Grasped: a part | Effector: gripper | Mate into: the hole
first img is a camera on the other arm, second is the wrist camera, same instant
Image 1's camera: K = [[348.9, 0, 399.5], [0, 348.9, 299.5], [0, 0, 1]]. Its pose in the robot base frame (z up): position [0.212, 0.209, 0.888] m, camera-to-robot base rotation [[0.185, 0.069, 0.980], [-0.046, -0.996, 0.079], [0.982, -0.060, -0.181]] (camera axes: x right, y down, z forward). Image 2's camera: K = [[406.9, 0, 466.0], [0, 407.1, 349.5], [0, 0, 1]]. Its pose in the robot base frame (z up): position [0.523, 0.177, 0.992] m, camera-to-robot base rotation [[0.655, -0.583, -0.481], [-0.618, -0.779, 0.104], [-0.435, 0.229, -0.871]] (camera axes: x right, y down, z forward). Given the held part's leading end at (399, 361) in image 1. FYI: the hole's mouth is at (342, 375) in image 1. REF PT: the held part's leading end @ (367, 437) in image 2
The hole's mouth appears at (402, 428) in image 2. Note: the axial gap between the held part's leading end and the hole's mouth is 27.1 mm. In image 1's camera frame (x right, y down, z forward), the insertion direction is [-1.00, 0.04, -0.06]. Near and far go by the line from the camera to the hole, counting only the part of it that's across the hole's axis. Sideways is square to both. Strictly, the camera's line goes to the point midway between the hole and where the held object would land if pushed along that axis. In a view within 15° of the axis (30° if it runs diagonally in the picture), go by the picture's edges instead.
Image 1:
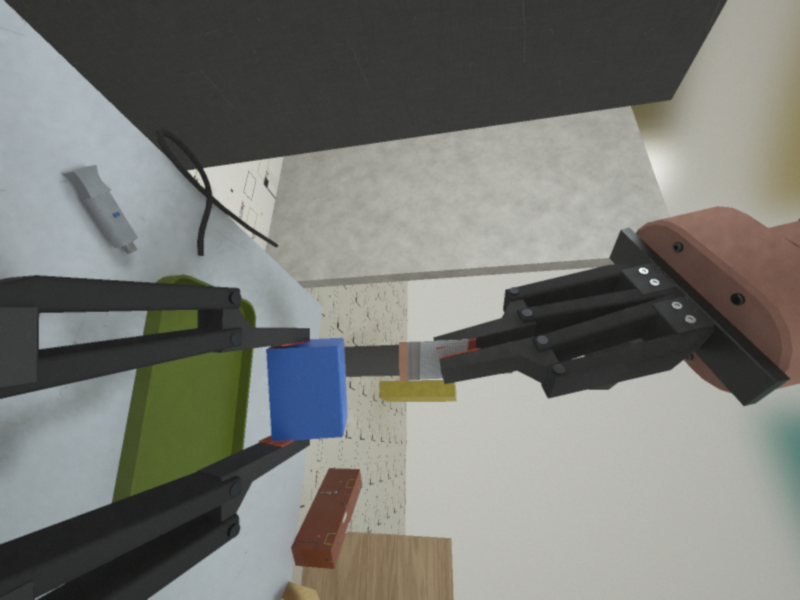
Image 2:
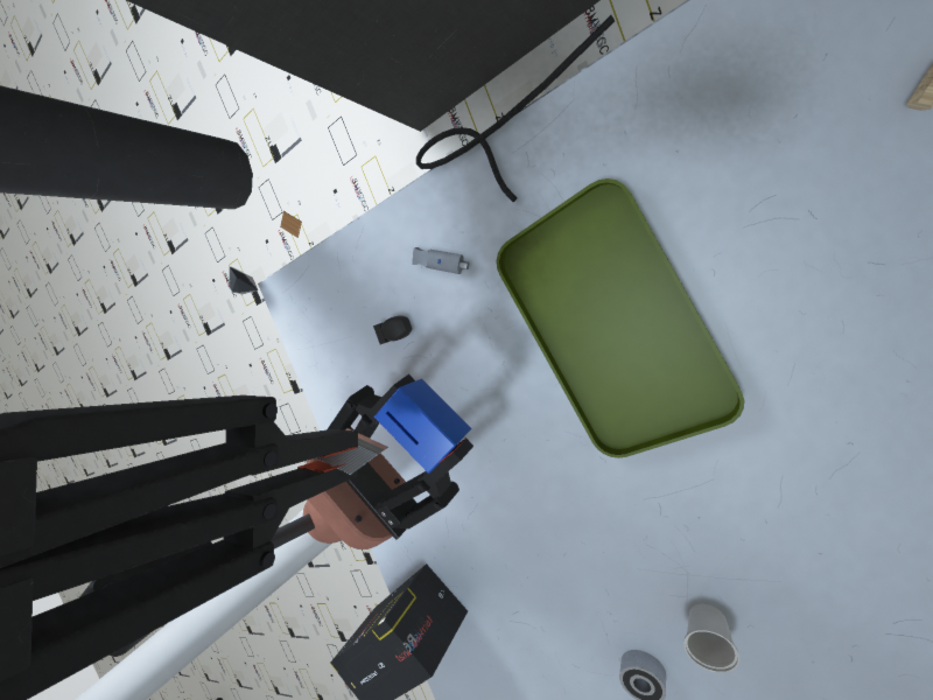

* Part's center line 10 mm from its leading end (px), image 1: (420, 361)
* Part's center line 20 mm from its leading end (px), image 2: (343, 452)
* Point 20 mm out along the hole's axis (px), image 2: (384, 439)
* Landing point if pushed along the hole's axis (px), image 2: (393, 423)
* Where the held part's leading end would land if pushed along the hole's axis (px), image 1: (341, 364)
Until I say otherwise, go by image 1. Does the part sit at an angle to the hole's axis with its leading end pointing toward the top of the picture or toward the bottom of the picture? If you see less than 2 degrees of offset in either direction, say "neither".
neither
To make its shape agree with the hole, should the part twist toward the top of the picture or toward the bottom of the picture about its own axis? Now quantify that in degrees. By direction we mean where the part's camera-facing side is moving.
Up, 24 degrees
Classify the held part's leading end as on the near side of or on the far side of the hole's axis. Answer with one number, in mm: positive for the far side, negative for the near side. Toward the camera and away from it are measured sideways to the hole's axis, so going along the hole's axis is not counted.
-3.1
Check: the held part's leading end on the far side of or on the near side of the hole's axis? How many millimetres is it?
Near side, 3.1 mm
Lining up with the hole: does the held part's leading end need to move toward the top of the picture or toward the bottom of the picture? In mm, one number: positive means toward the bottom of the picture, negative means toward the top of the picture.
4.7
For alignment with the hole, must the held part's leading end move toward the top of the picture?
No
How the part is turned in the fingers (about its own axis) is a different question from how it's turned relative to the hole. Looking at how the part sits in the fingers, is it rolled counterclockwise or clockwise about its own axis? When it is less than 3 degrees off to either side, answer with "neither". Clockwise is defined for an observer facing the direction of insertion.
Clockwise
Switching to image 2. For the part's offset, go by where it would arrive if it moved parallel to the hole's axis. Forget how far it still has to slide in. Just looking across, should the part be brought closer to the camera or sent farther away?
closer
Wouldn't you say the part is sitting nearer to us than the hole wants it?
No
